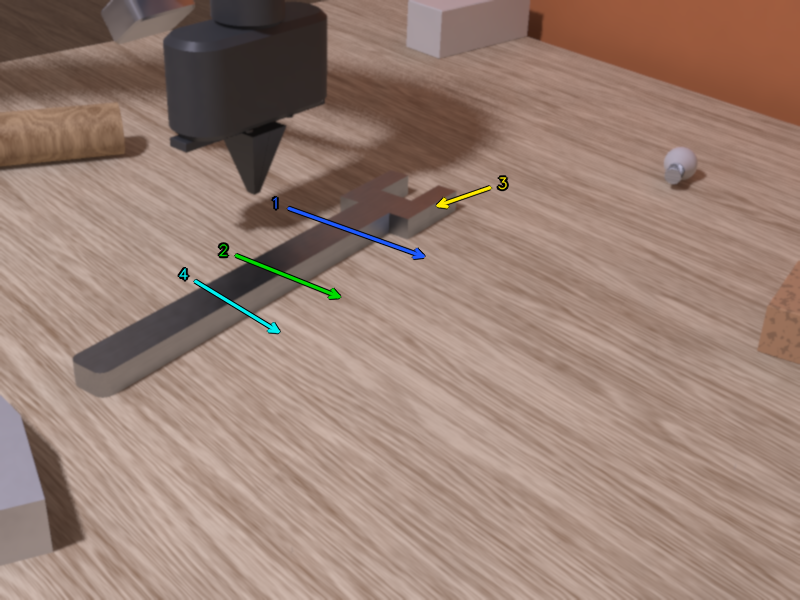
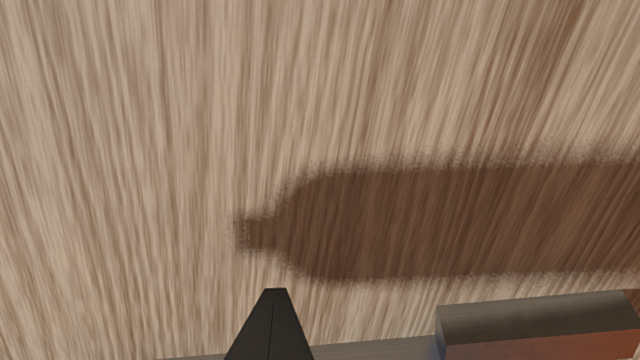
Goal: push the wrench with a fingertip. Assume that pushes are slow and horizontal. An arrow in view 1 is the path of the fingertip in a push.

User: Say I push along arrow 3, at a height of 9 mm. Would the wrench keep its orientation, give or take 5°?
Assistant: Yes.
